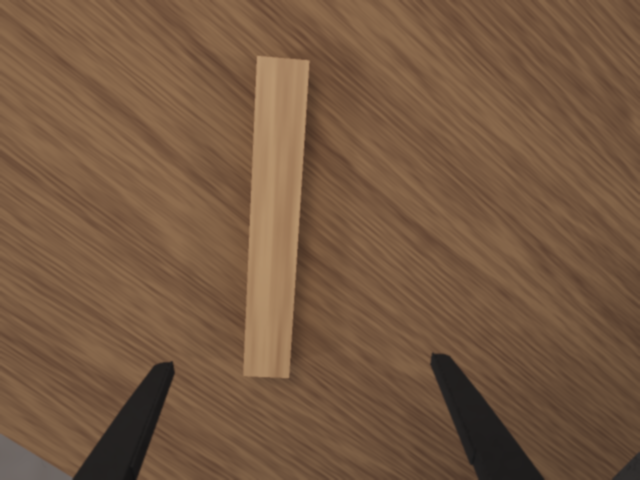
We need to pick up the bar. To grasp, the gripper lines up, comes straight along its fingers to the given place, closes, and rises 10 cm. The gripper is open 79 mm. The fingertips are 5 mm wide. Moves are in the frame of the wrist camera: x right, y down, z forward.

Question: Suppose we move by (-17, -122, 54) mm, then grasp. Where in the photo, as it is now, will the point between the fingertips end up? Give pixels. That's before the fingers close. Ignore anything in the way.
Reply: (269, 46)

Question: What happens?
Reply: The fingers miss it, and close on air.

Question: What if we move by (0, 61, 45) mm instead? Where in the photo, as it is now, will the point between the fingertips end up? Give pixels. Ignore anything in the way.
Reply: (308, 479)

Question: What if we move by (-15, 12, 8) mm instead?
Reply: (257, 391)

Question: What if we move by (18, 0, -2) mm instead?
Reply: (363, 364)

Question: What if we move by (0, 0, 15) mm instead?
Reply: (305, 350)
